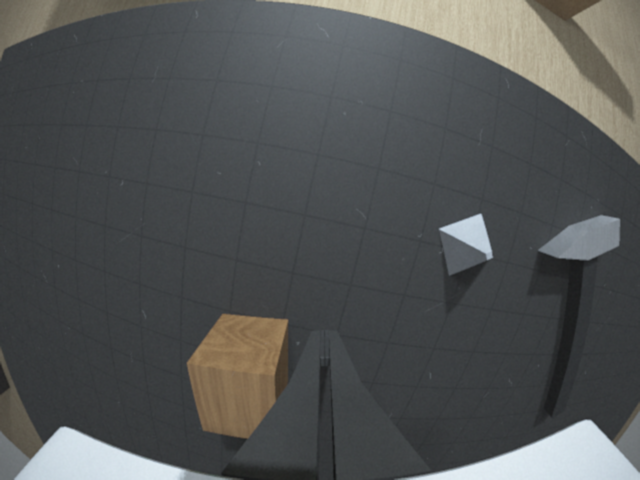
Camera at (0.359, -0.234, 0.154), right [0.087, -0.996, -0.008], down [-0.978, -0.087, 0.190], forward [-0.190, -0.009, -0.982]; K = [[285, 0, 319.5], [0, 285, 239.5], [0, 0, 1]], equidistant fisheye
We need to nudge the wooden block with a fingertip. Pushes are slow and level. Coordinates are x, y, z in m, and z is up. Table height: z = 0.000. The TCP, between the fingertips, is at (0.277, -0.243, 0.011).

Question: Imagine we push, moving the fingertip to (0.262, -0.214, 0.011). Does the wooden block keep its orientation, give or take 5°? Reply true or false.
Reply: true

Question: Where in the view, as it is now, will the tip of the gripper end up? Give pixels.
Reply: (274, 351)
